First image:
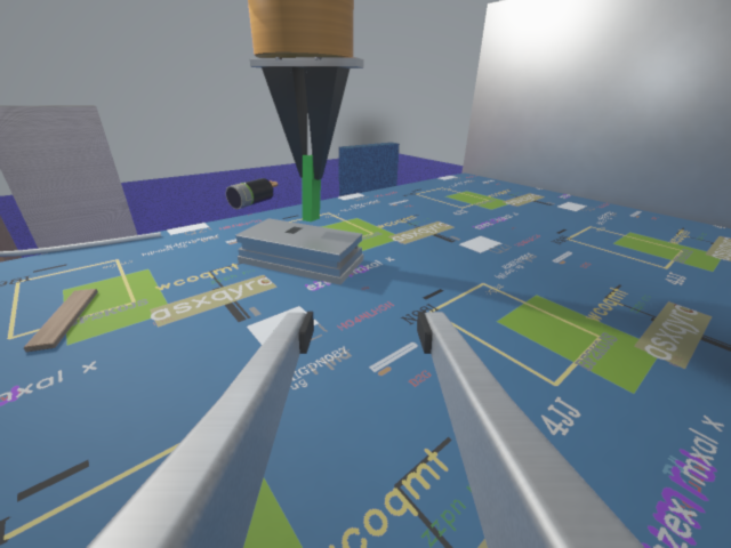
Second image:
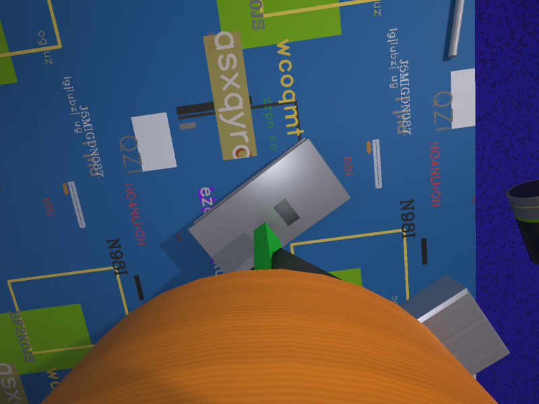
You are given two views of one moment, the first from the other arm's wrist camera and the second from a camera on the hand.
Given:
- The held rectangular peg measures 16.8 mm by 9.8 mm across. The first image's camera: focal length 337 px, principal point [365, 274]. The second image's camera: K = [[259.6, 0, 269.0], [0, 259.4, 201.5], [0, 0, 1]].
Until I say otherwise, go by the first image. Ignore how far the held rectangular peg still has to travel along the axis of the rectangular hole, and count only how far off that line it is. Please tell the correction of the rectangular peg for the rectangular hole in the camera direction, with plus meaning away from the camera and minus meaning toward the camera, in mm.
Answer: +8.4 mm
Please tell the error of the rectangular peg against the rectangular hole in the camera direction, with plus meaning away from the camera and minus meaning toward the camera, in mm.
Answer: -8.4 mm
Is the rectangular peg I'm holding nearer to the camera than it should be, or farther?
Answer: It's nearer than it should be.
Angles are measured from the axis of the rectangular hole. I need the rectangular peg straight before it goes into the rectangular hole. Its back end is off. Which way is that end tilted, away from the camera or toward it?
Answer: Away from the camera.
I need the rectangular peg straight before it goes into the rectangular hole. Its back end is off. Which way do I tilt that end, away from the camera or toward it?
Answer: Toward the camera.
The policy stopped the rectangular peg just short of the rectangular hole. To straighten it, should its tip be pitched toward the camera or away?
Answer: Its tip should be pitched away from the camera.
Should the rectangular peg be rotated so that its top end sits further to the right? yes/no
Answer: no
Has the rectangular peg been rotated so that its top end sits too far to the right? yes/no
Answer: yes
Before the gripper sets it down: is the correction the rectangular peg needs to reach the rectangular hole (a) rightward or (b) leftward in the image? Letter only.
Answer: b
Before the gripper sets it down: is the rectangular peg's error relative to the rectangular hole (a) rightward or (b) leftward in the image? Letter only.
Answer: a
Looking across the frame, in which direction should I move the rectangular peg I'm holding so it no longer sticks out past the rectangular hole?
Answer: To the left.
